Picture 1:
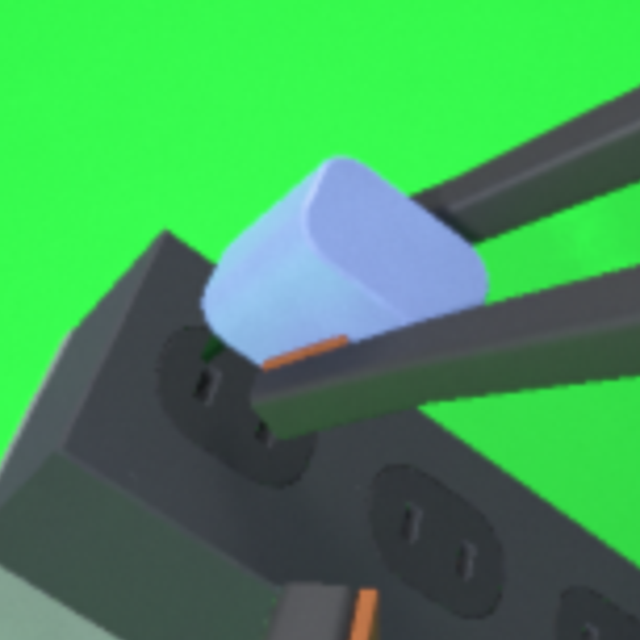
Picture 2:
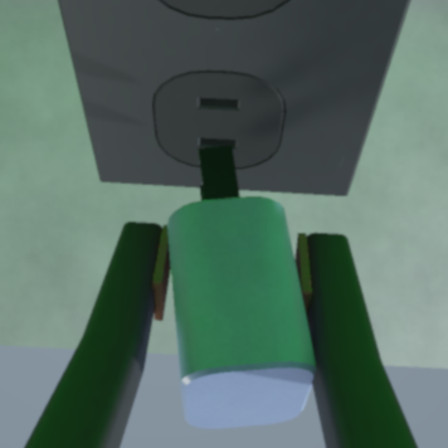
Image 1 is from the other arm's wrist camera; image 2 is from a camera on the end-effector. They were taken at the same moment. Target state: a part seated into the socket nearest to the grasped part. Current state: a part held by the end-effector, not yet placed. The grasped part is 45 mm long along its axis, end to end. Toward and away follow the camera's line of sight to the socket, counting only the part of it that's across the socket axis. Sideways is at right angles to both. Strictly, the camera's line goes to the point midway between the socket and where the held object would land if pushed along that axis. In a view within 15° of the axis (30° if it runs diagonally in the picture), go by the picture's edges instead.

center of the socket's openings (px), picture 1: (238, 405)
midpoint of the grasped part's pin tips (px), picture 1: (240, 369)
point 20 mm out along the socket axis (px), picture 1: (306, 344)
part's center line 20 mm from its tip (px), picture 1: (306, 320)
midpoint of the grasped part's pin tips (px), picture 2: (214, 167)
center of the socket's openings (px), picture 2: (218, 124)
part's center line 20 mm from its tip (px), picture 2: (227, 259)
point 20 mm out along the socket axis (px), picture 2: (211, 213)
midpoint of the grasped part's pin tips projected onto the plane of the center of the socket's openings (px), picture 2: (217, 137)
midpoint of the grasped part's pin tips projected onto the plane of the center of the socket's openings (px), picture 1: (217, 390)
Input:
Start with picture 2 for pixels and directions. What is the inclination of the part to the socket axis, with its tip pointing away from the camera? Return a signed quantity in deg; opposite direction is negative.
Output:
1
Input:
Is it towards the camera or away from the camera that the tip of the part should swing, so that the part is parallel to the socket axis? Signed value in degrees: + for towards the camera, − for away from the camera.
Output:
1
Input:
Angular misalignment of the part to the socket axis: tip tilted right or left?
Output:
left
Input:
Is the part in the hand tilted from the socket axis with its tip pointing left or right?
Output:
left
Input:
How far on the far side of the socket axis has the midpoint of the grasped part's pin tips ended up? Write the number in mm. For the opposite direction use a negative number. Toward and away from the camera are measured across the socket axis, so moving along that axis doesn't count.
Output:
4.3
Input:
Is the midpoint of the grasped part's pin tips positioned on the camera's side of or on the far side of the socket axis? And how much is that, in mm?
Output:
4.3 mm to the far side
